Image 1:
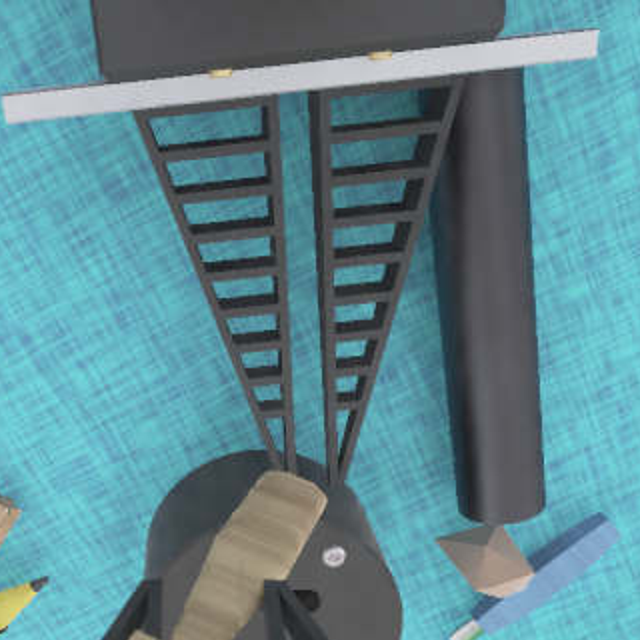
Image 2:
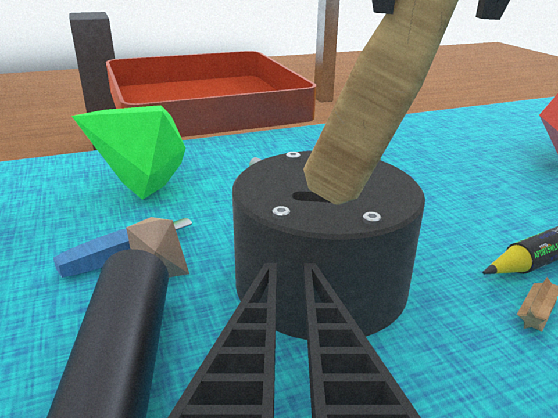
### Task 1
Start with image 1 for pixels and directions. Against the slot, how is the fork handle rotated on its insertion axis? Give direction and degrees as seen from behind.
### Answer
Clockwise 15°

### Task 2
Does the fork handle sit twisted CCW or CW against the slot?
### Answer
It sits twisted 15° CW.

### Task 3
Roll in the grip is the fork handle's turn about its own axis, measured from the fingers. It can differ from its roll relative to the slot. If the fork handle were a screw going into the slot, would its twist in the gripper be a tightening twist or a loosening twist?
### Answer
It would be a tightening twist of 15 degrees.

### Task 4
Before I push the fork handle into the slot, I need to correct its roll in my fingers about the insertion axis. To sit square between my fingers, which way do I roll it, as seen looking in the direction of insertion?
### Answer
Counterclockwise

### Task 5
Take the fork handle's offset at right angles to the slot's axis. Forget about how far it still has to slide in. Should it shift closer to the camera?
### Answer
No

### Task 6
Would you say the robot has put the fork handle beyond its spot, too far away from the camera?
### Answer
No

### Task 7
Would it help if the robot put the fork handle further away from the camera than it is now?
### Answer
Yes

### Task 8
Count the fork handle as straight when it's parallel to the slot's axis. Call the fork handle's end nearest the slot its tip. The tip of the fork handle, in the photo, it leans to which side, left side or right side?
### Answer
right
